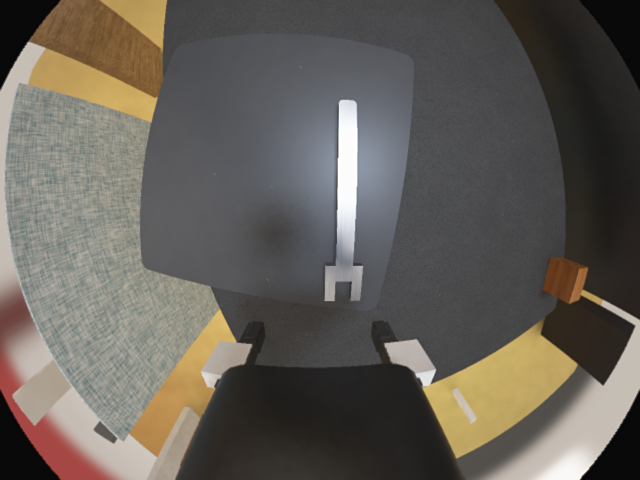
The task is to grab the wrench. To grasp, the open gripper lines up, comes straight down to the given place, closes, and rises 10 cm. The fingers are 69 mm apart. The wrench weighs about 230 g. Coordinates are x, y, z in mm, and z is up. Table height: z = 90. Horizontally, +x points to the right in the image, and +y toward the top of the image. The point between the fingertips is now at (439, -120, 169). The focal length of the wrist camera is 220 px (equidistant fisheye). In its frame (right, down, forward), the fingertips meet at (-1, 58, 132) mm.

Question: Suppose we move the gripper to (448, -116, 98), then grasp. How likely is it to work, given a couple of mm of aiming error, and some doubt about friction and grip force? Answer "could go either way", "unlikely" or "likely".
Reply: could go either way
